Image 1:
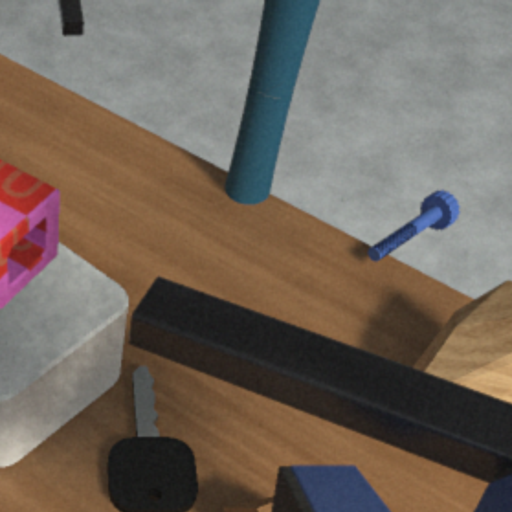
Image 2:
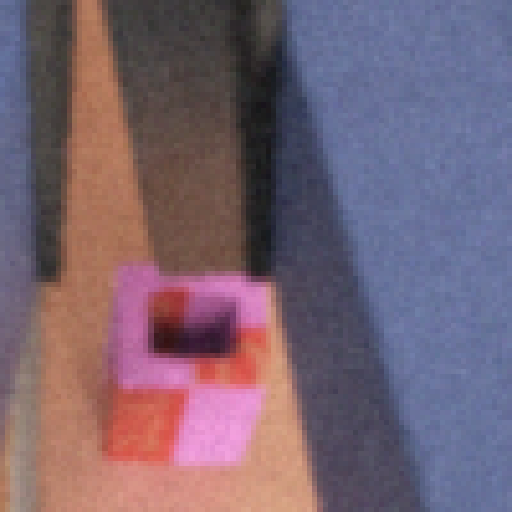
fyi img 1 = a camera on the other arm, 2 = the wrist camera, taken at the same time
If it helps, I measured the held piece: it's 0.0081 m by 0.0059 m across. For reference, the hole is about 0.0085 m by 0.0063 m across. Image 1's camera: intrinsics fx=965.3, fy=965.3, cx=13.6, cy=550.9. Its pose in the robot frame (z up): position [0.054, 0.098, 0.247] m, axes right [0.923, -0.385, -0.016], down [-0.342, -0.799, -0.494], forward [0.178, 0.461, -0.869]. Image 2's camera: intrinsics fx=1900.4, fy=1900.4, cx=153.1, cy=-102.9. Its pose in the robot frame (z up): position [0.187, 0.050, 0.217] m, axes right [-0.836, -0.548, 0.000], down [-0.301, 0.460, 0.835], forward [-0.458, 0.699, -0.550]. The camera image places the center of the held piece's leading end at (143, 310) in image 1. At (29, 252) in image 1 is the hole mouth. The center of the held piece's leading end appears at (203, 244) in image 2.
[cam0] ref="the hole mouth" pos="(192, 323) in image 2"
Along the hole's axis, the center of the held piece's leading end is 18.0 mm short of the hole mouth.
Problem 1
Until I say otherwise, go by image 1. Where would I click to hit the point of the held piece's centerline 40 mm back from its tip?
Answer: (453, 426)
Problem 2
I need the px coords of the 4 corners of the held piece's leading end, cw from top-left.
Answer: (159, 272), (155, 306), (127, 347), (130, 314)
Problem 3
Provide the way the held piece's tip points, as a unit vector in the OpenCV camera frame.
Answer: [-0.87, -0.41, 0.29]
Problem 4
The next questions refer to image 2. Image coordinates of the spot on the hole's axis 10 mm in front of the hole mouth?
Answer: (202, 281)
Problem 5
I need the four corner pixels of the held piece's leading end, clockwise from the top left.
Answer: (155, 213), (251, 210), (253, 277), (155, 279)
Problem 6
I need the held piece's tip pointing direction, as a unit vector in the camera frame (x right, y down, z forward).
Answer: [0.08, 0.52, 0.85]
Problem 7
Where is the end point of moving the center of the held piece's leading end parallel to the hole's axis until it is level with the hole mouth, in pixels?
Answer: (185, 322)
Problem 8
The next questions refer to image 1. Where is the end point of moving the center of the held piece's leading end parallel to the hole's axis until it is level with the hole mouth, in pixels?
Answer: (32, 249)
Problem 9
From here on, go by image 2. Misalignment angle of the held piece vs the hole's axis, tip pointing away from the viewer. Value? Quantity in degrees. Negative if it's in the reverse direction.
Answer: +4
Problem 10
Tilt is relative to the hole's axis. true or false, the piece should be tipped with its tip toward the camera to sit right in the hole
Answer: true
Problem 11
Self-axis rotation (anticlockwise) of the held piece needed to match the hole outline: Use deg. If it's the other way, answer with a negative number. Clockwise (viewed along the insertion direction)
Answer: 0
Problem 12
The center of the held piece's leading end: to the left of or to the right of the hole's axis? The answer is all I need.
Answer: left
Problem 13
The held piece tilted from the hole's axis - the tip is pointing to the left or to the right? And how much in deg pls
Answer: right, 8°
